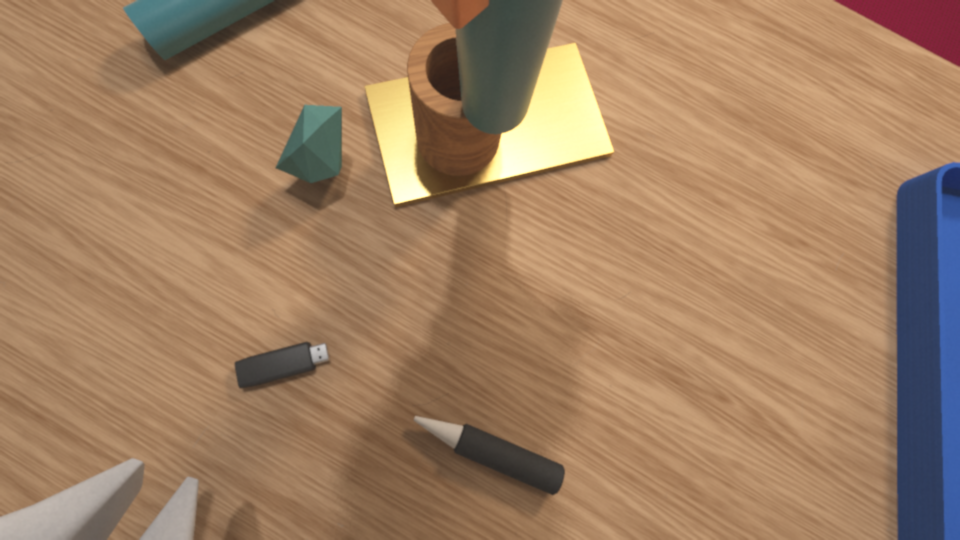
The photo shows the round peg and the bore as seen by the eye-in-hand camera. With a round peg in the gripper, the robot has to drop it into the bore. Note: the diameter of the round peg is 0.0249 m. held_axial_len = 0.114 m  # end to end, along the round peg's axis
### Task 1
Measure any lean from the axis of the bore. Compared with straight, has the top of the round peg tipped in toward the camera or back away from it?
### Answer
It has tipped 12 degrees in toward the camera.
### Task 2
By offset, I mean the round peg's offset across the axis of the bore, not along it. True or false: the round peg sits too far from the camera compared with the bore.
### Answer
False
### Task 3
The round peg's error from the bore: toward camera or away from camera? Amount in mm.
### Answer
Toward camera, 14.4 mm.
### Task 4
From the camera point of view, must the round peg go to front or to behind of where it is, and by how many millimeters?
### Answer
To behind, 14.4 mm
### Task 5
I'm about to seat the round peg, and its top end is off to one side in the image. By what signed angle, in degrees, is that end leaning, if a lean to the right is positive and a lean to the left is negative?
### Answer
-2°
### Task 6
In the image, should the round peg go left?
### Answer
Yes
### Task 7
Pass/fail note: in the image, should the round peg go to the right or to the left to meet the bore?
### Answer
To the left
